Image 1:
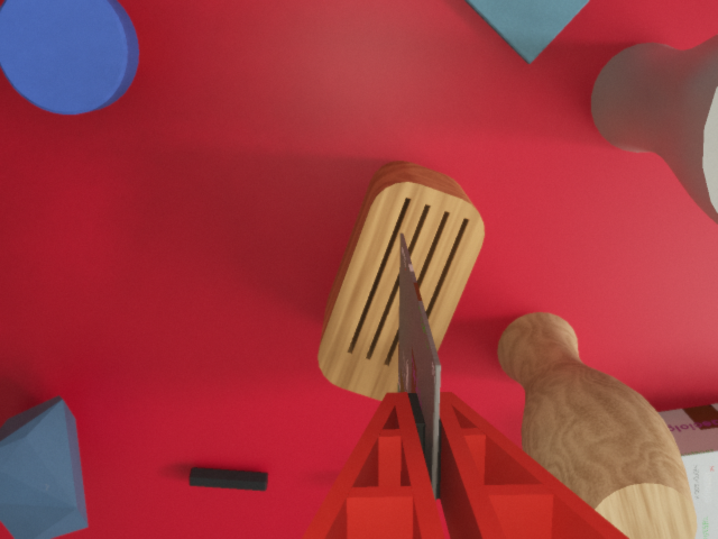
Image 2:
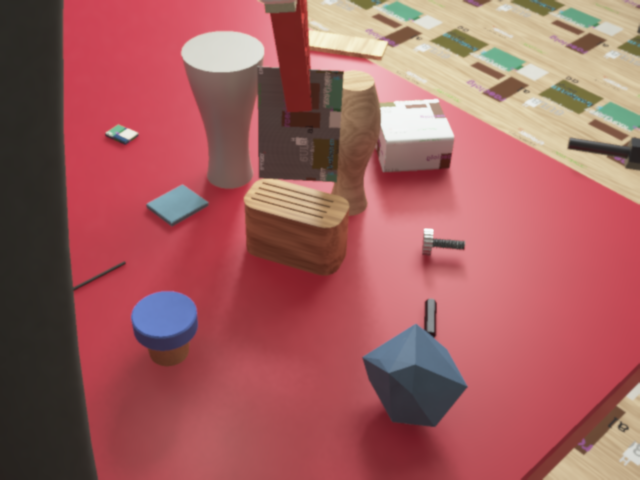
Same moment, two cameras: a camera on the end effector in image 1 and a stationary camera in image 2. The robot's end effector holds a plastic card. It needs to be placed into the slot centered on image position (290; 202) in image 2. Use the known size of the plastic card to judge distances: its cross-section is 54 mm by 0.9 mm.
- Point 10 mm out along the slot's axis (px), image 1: (398, 295)
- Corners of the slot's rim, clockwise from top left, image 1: (424, 206), (429, 208), (370, 357), (366, 356)
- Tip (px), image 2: (297, 180)
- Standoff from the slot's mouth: 19.7 mm
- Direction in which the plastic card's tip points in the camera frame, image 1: [-0.01, -0.31, 0.95]
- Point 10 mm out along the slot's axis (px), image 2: (290, 191)
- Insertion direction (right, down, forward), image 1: [0.01, -0.29, 0.96]
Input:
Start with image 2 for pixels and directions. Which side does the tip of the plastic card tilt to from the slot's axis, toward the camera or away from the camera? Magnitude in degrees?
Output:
Toward, 1 degree
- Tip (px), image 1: (400, 322)
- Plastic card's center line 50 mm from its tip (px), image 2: (299, 118)
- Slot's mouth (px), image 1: (396, 284)
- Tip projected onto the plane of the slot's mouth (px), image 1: (397, 299)
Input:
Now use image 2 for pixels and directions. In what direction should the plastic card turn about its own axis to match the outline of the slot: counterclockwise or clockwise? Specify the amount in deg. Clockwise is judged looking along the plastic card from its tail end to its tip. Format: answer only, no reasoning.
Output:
Clockwise, 20 degrees
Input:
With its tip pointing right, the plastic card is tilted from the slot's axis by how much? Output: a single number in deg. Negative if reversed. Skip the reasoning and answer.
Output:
-1
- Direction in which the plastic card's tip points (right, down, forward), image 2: [-0.04, 0.76, 0.65]
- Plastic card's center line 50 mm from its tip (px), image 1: (415, 405)
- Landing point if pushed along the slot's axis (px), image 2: (297, 202)
